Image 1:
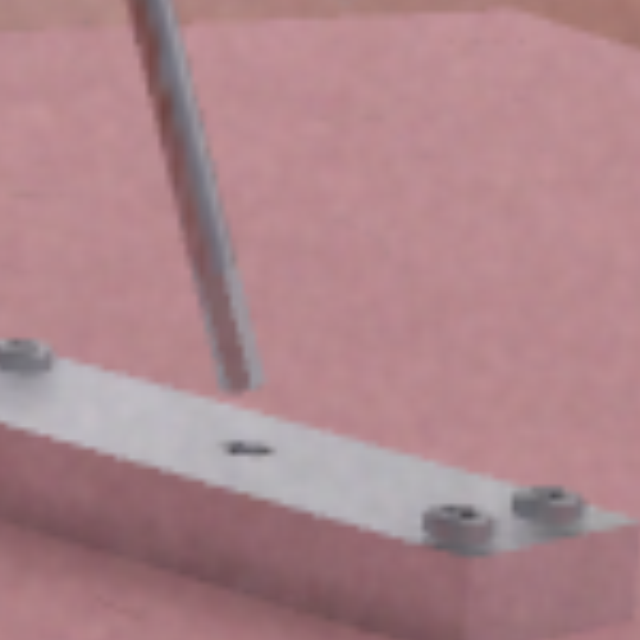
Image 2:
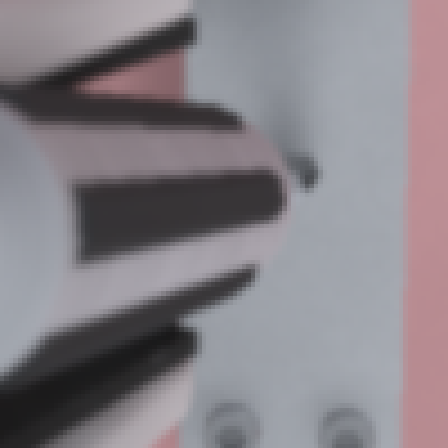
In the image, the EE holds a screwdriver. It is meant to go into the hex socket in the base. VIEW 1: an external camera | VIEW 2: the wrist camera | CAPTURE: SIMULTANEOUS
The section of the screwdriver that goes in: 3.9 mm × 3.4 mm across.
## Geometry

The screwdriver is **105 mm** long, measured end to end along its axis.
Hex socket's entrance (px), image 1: (246,449)
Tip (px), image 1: (243,389)
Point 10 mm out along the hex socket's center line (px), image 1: (256,331)
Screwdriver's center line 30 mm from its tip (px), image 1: (158,37)
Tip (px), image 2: (286,189)
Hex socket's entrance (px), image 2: (299,172)
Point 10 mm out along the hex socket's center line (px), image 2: (295,206)
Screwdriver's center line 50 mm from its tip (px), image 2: (173,205)
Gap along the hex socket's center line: 5.2 mm
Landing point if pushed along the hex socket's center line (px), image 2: (288,172)
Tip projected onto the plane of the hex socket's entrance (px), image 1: (239,450)
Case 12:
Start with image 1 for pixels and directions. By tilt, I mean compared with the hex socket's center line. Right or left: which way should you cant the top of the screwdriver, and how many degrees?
Right, 18 degrees
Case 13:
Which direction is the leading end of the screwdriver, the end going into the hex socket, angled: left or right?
right
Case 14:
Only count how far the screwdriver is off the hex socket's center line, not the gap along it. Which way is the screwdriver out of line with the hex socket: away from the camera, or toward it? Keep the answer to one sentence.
It is out of line toward the camera.
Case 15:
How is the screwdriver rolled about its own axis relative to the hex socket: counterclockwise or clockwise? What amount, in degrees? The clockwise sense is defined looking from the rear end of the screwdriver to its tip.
Can't tell exactly from this view: probably between 17° clockwise and 11° counterclockwise. I'd look again from closer, or from another side.
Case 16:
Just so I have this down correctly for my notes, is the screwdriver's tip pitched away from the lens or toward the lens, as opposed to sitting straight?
Toward
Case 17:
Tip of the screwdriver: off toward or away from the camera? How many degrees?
Toward, 5°
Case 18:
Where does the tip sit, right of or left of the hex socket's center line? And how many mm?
Left, 0.6 mm
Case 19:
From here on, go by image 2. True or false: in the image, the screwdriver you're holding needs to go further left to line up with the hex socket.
False
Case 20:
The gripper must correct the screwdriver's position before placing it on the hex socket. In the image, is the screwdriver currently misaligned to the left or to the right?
To the left
